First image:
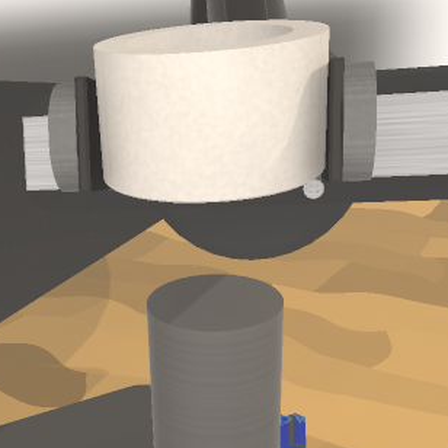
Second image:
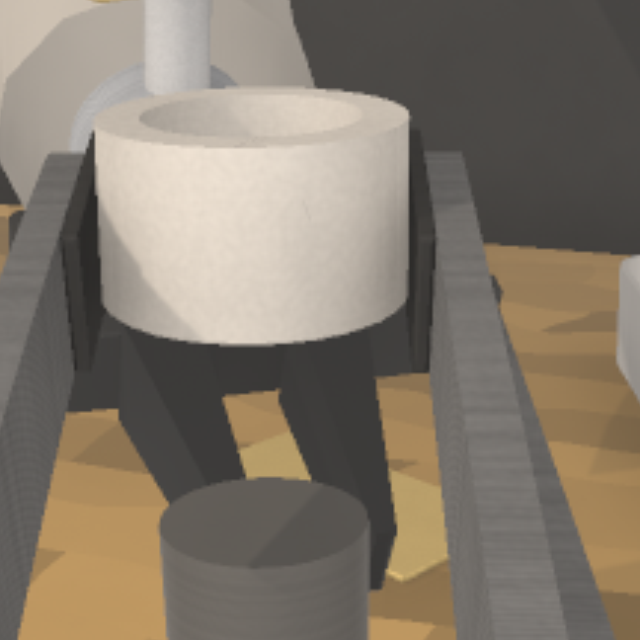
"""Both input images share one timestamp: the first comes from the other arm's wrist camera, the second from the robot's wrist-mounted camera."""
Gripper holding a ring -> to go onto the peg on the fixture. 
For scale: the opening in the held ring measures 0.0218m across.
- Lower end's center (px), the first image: (211, 170)
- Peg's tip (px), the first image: (214, 300)
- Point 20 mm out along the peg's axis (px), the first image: (212, 178)
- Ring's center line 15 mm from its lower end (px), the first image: (209, 61)
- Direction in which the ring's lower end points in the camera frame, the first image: [0.10, 0.90, 0.42]
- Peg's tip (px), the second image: (263, 519)
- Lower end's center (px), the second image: (254, 293)
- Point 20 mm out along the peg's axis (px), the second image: (256, 334)
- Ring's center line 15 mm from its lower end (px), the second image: (251, 147)
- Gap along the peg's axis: 22.7 mm
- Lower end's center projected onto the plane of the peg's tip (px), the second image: (262, 499)
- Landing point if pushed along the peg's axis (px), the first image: (213, 314)
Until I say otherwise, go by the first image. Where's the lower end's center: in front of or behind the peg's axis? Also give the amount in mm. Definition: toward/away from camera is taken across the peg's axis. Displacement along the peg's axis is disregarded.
In front, 5.0 mm
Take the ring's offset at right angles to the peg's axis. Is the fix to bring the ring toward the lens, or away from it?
Away from the lens, 5.0 mm.
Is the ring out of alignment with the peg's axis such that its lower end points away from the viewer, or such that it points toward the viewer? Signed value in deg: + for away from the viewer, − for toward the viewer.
-1
